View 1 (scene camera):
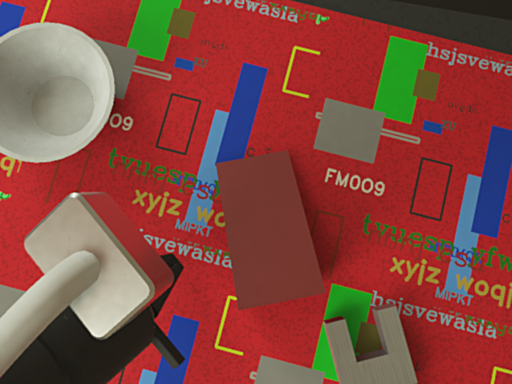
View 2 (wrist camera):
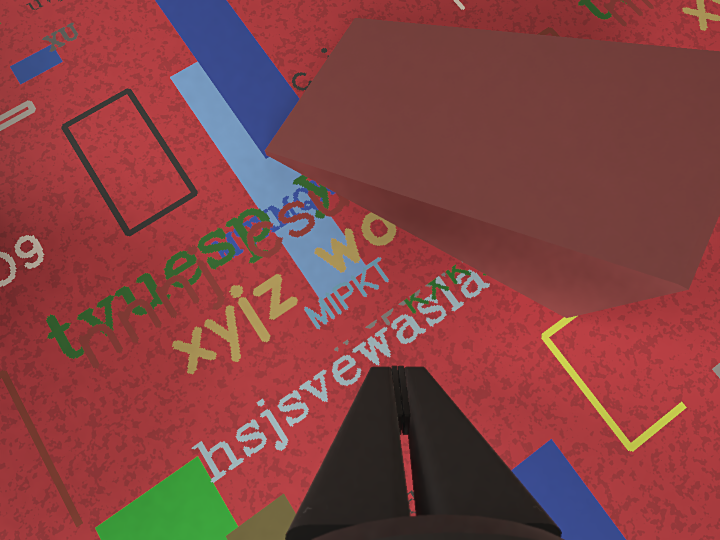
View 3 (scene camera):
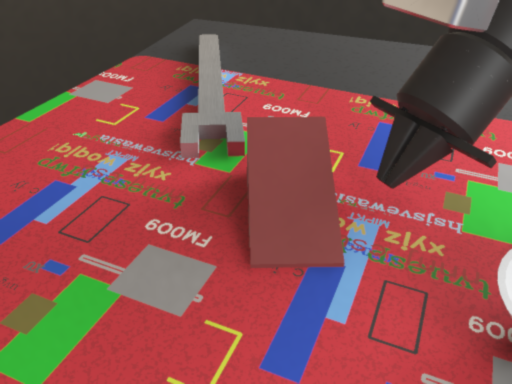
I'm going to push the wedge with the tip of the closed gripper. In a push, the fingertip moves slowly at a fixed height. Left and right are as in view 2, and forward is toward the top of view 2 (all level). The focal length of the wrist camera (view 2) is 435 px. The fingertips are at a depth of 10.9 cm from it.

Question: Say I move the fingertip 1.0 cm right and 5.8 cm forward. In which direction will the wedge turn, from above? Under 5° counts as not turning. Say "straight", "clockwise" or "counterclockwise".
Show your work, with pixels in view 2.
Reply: The push goes from (397, 374) to (429, 162).
In view 2, it goes mostly up.
The center of mass is at (514, 157). Projected to the push's height, it's at (511, 161).
The push's line passes left of the center of mass.
Pushing up, left of the center of mass, turns it clockwise.
Answer: clockwise

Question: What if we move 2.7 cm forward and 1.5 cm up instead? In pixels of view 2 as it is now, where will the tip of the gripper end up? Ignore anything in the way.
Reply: (399, 254)
